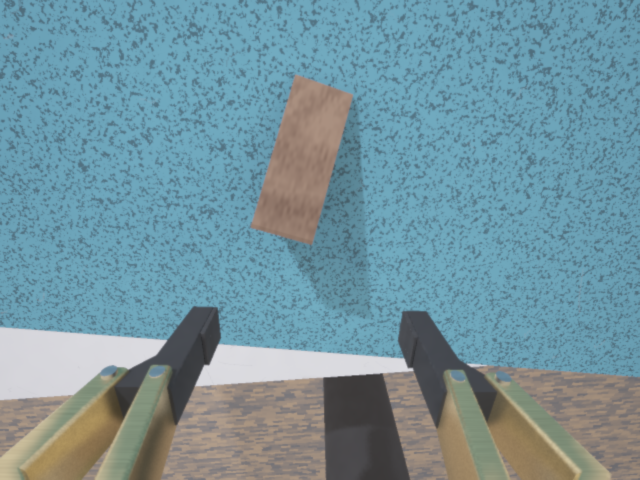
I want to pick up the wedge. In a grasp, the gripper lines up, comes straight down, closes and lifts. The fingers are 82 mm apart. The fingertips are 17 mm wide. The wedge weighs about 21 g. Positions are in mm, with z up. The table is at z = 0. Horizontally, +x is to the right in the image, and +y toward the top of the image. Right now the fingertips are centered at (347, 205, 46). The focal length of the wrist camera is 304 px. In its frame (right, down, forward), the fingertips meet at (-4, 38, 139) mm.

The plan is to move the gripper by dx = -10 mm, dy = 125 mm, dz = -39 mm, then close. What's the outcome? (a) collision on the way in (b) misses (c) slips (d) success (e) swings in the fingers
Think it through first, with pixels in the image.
Open fingertips: (185, 16) and (380, 24)
Their height above the table: 7 mm
Way in: clear.
Between the pads: nothing. They close 18 mm to the side of it.
Answer: b

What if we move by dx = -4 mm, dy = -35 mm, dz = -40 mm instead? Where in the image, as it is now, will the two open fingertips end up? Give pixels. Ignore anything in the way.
(239, 328) and (370, 331)
